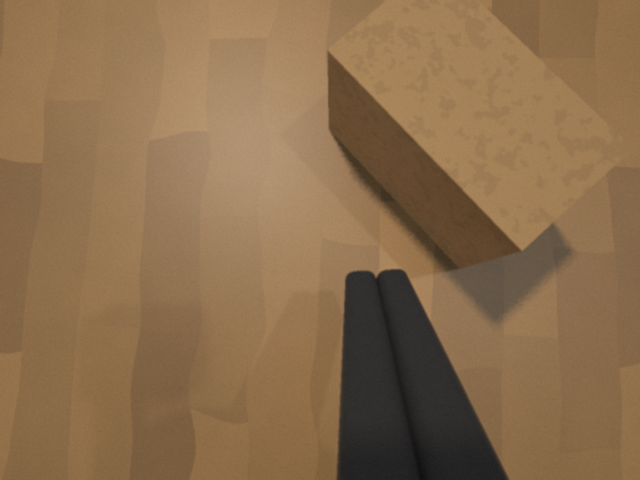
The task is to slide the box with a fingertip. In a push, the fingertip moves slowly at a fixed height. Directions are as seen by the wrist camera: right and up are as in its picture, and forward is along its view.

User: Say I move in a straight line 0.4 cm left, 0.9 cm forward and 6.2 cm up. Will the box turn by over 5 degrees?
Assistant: Yes

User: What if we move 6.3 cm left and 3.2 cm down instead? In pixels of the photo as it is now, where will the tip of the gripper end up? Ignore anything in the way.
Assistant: [92, 434]

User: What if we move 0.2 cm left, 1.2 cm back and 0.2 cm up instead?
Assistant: [374, 287]
